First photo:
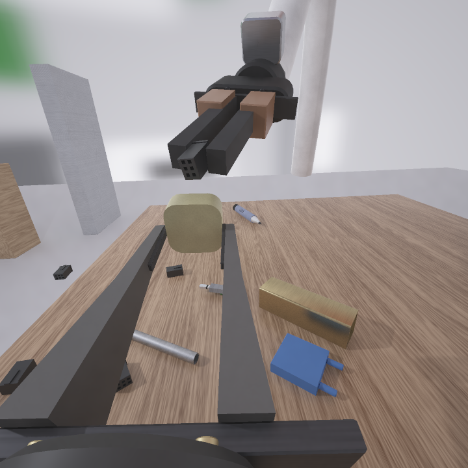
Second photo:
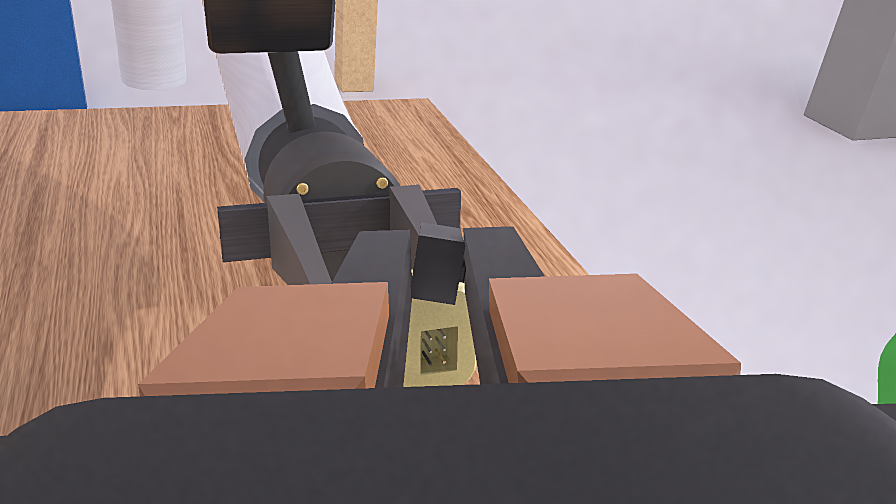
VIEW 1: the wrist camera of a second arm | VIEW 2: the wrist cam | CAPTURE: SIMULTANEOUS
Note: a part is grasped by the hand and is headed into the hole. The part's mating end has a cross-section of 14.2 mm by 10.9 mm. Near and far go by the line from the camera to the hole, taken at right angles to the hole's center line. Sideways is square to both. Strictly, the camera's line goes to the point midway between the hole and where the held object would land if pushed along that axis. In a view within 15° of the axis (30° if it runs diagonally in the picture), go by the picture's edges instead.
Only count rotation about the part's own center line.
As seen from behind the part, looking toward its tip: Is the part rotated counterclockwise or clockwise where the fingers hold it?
Clockwise
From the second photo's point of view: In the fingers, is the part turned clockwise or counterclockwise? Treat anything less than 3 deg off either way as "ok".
Clockwise
